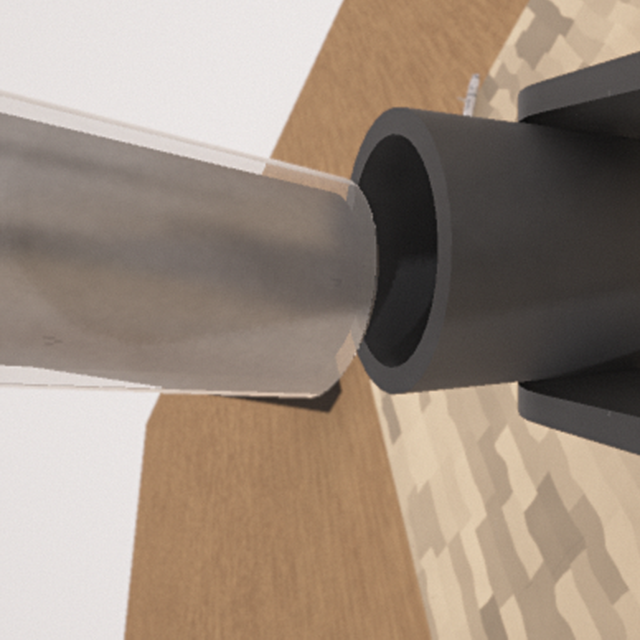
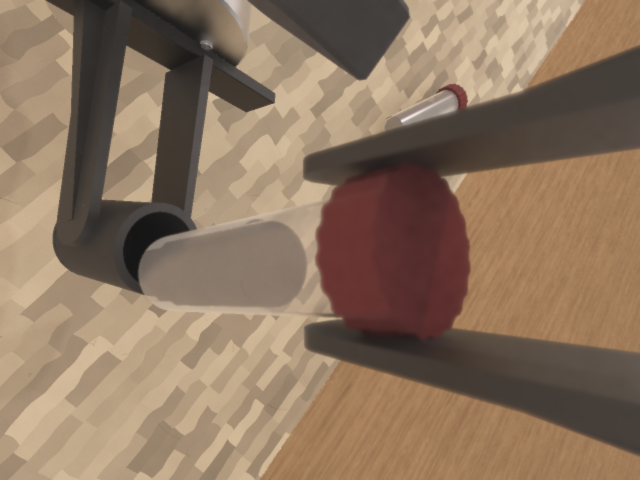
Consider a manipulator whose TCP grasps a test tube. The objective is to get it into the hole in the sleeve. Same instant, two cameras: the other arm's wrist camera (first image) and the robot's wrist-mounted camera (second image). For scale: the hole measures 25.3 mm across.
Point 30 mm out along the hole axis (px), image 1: (53, 245)
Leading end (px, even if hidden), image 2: (175, 273)

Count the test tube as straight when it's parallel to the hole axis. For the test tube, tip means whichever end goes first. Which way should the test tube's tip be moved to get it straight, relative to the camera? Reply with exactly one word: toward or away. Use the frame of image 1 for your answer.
toward

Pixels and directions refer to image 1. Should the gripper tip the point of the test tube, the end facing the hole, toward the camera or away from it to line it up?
Toward the camera
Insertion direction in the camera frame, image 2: [-0.79, -0.09, 0.61]
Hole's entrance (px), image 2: (160, 249)

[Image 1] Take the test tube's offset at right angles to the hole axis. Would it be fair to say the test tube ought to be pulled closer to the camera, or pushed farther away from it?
pulled

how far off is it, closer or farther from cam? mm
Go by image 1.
farther, 7 mm
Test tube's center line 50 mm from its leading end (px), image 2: (267, 264)
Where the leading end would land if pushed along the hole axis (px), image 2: (167, 271)
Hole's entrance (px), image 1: (387, 250)
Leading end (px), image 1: (326, 286)
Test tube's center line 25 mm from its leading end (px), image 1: (67, 249)
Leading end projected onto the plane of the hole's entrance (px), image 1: (365, 285)

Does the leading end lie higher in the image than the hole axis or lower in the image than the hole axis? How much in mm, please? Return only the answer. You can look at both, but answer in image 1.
Lower, 4 mm
